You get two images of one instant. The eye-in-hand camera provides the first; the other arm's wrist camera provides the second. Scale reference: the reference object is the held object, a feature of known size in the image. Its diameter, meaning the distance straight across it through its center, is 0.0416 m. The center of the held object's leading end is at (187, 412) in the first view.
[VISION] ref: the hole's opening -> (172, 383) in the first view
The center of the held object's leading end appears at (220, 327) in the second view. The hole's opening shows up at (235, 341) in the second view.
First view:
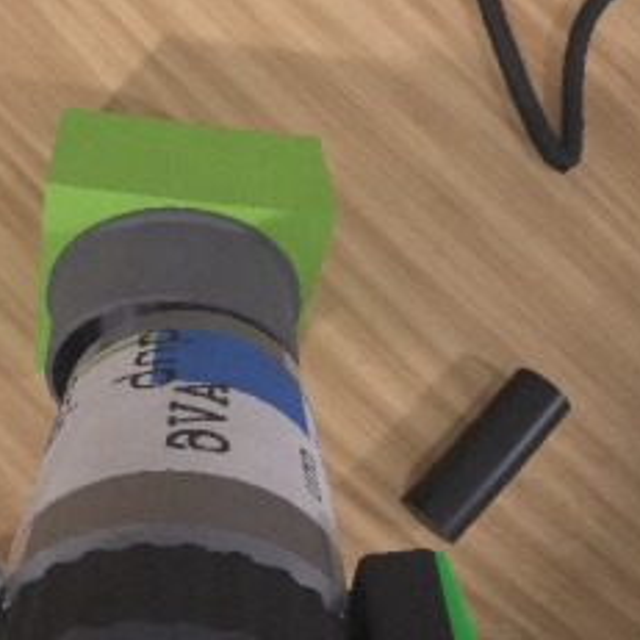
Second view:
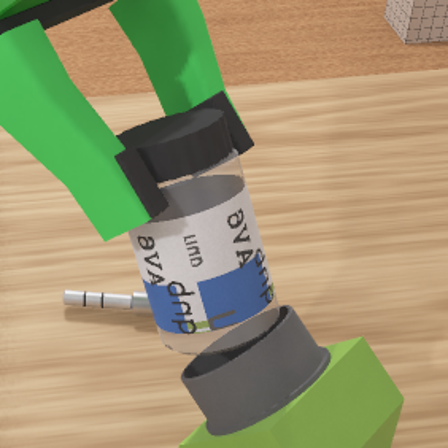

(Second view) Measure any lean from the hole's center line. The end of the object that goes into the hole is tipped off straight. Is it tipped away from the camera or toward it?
away
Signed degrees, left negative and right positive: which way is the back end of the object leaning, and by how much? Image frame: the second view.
+16°
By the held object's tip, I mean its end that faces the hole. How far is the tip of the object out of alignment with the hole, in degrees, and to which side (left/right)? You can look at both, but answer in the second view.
16 degrees, left
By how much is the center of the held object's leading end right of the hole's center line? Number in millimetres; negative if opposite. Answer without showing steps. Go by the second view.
-1.4
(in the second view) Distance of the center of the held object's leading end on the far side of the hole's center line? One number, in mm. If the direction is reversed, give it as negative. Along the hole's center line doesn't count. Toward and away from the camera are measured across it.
-2.4
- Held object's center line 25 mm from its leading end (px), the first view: (182, 496)
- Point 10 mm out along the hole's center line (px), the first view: (171, 427)
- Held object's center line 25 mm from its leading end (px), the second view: (201, 260)
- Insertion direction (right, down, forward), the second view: [0.55, 0.83, -0.01]
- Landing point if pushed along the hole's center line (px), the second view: (232, 345)
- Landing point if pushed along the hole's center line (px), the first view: (187, 380)
